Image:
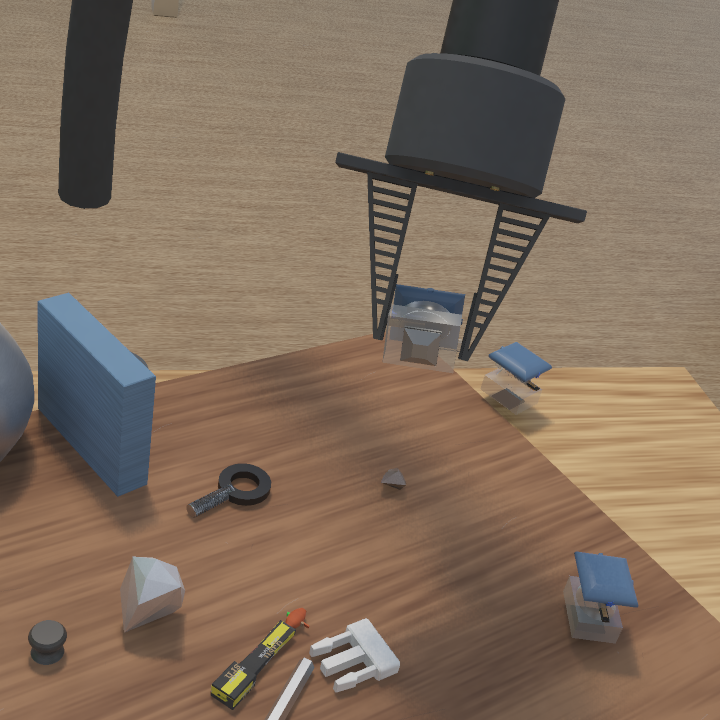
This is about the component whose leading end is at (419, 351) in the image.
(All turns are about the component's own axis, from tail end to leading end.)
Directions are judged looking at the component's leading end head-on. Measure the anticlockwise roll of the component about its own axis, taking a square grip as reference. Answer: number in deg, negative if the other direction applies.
+6
